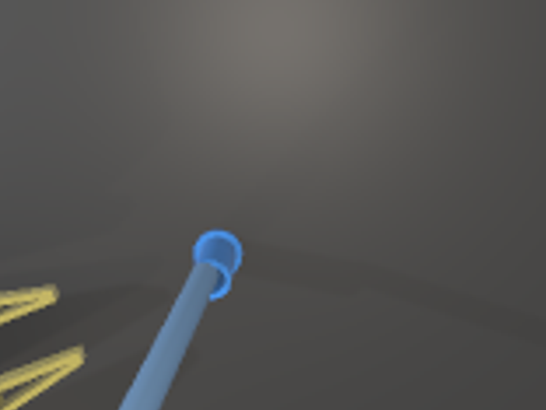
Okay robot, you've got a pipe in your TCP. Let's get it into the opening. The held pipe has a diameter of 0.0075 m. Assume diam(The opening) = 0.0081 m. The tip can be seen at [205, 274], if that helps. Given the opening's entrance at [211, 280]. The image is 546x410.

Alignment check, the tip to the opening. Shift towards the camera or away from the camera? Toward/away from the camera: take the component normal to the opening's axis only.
away
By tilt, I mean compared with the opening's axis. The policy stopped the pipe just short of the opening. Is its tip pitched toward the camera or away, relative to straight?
Its tip is pitched toward the camera.
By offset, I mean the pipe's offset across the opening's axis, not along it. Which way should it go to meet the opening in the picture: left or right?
Right
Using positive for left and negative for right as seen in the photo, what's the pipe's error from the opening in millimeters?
+2.0 mm
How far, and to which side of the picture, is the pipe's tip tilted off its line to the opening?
5° to the right
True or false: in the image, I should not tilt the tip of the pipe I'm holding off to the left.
False
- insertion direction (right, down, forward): [0.06, -0.27, 0.96]
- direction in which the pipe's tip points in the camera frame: [0.19, -0.41, 0.89]
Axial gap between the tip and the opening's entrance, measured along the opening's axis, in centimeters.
Hard to tell at this size: about 0.00 to 2.20 cm. A closer look would settle it.
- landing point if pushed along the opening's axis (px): [206, 271]
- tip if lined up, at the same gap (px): [210, 283]
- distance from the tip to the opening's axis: 0.30 cm
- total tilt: 12 deg
